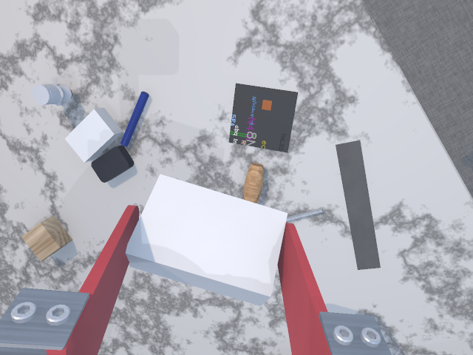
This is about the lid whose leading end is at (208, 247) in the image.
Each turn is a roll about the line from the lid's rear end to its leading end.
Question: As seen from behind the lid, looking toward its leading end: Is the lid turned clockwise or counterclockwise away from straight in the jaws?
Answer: Clockwise
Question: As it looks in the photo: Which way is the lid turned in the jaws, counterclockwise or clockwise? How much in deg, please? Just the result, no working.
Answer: 12° clockwise
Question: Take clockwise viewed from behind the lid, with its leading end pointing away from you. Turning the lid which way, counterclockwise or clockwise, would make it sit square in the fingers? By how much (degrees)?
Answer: 12° counterclockwise
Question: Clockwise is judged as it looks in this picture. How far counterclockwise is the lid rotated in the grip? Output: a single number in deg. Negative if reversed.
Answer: -12
